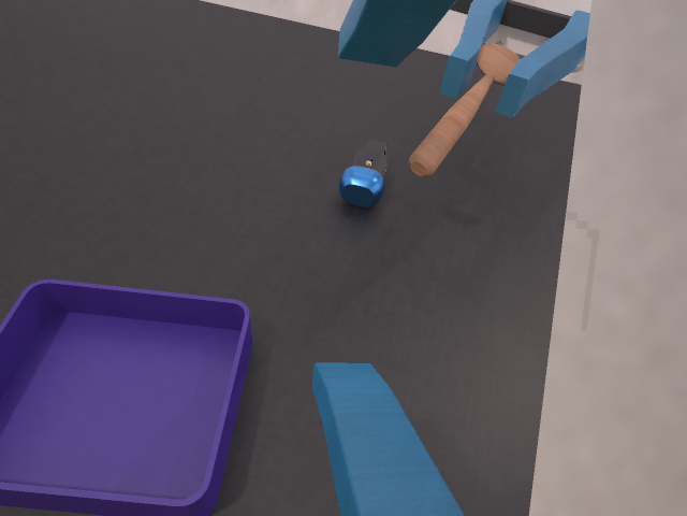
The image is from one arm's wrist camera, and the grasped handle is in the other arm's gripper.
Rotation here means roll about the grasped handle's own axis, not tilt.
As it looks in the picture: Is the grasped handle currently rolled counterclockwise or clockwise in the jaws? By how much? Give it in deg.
18° clockwise

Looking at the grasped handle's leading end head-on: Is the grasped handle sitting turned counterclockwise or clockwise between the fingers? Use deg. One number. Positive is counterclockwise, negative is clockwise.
-18

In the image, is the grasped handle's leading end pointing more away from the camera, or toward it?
Toward
